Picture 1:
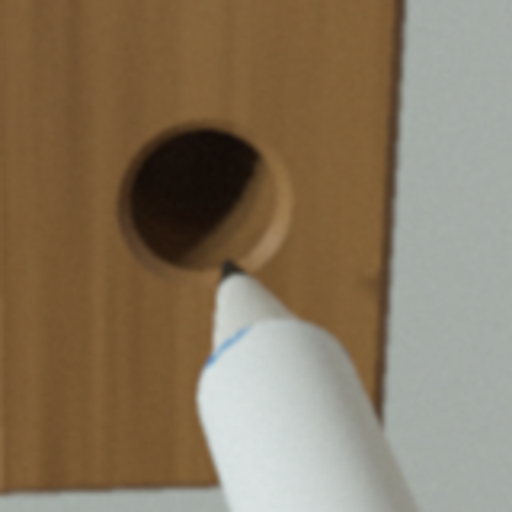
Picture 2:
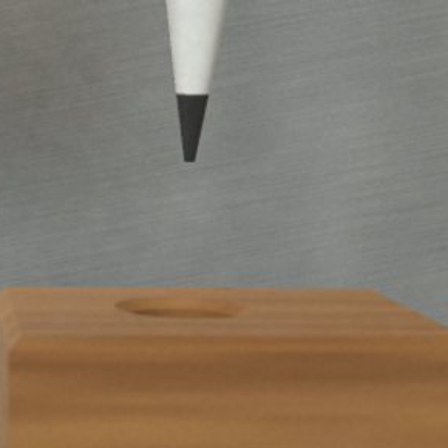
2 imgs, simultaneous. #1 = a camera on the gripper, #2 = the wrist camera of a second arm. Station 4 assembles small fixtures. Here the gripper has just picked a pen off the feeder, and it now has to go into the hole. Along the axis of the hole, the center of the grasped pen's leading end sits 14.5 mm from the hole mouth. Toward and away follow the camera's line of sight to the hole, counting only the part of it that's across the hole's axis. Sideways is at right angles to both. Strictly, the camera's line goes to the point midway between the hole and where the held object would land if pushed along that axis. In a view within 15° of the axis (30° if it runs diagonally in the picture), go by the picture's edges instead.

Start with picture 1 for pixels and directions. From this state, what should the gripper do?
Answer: It's lined up and straight, so push it straight in.
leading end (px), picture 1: (228,266)
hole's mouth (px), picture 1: (204,205)
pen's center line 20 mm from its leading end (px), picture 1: (265,363)
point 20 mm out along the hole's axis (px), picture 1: (238,291)
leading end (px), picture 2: (189,161)
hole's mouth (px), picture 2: (182,307)
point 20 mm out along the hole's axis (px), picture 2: (192,104)
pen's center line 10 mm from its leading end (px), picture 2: (194,55)
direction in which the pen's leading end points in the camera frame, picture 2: [-0.02, 0.94, 0.33]
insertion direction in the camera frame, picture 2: [-0.02, 0.94, 0.33]
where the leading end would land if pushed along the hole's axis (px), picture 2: (182,307)
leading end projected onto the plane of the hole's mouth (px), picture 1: (204,205)
